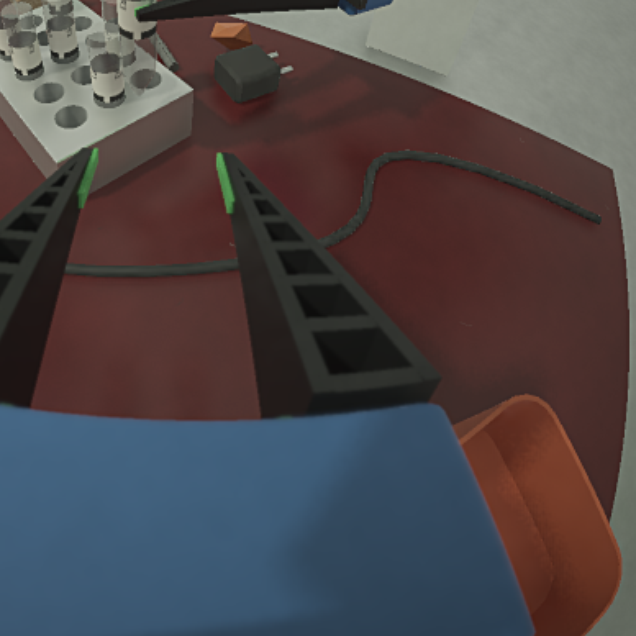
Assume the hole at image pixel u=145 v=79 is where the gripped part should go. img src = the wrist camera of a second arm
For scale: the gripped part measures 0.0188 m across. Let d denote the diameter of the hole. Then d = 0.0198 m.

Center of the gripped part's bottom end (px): [138, 92]
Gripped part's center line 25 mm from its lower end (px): [138, 57]
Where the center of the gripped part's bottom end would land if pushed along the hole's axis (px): [139, 114]

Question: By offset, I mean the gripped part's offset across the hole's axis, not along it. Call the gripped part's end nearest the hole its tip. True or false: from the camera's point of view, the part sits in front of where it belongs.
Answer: True

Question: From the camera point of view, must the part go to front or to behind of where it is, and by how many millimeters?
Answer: To behind, 31 mm

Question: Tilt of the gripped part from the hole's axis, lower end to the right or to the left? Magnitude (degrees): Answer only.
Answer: 1° left
